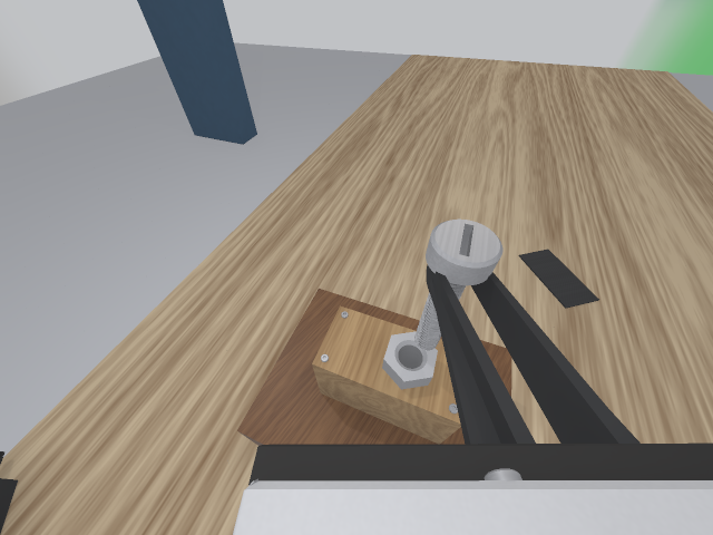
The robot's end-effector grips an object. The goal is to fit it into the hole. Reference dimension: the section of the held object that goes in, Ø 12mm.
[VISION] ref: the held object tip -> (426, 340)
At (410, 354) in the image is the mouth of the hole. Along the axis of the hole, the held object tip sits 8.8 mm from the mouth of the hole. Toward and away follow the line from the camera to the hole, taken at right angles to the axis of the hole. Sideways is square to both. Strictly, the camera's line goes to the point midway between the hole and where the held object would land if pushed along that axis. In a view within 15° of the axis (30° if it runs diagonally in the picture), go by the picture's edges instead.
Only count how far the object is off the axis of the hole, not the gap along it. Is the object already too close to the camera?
No
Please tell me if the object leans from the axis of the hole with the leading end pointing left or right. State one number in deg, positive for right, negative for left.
0
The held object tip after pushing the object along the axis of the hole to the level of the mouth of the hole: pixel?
(422, 347)
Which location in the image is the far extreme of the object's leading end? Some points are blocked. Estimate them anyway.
(429, 331)
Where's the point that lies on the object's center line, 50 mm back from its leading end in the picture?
(450, 280)
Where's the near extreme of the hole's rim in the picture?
(406, 365)
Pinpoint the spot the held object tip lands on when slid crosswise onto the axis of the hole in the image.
(413, 347)
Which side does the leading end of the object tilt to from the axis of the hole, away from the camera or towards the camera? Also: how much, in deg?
0°
